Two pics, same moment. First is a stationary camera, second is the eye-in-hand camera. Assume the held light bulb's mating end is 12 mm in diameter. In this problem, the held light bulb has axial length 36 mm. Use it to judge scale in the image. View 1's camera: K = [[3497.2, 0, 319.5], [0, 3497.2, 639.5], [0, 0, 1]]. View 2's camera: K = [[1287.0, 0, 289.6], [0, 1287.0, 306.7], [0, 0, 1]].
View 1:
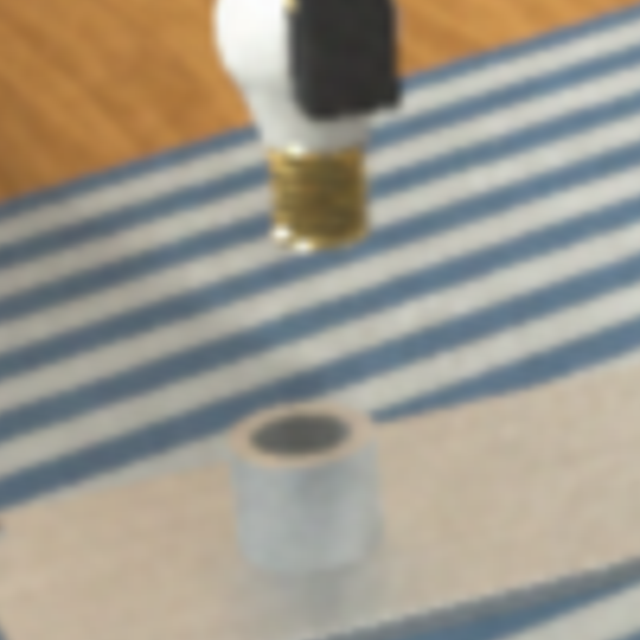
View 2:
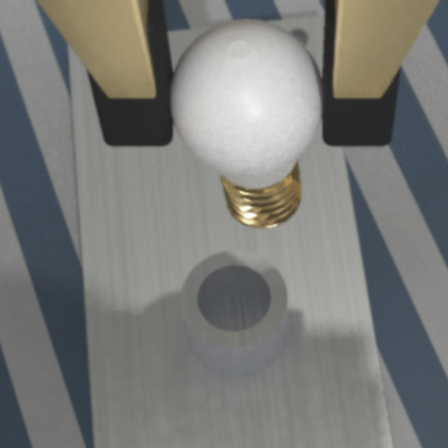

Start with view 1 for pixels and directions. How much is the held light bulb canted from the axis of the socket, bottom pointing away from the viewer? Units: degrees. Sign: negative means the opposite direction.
-5
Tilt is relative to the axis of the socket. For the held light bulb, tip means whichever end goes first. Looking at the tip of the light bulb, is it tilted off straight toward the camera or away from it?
Toward
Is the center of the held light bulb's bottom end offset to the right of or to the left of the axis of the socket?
right
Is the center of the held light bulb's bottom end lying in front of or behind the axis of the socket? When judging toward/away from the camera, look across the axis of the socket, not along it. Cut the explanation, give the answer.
in front
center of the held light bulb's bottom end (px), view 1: [322, 236]
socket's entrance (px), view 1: [300, 434]
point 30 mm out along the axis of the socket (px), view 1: [277, 207]
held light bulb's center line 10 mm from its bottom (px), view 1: [317, 154]
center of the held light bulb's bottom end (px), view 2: [264, 197]
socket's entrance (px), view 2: [234, 298]
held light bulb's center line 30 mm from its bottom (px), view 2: [243, 77]
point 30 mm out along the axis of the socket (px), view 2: [226, 213]
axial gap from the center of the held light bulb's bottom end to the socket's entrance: 27.7 mm
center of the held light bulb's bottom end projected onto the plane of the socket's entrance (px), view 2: [267, 276]
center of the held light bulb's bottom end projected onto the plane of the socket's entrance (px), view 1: [343, 447]
